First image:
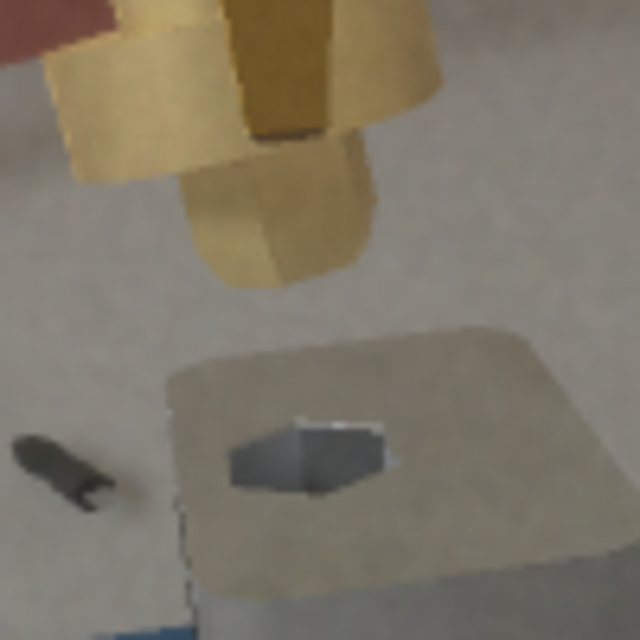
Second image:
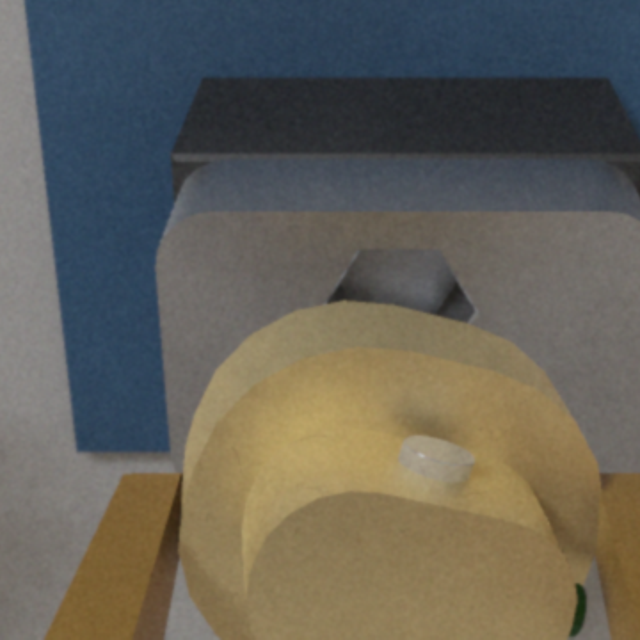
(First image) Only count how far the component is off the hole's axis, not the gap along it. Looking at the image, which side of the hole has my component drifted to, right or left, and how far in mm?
Right, 0.9 mm

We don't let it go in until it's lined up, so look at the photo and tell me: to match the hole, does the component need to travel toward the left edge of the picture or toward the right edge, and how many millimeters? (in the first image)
Toward the left edge, 0.9 mm

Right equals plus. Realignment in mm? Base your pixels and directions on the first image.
-0.9 mm

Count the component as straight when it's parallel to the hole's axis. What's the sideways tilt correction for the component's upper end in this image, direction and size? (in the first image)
Right, 8.4°

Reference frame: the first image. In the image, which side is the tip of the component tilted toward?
Right

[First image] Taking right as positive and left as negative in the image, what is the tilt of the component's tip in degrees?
8.4°

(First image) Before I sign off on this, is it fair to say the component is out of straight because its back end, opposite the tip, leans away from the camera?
Yes

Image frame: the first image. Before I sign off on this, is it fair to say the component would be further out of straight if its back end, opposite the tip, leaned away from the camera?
Yes

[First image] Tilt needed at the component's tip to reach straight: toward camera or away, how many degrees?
Away, 6.8°

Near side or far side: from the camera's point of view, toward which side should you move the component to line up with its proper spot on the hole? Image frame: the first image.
Far side

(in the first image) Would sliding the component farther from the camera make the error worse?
No

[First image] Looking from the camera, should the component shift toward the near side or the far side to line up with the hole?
Far side
